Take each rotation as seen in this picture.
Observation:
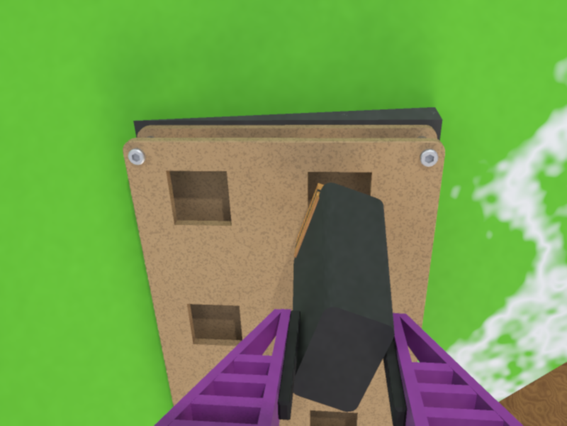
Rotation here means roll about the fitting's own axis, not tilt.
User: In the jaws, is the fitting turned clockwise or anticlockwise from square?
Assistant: clockwise
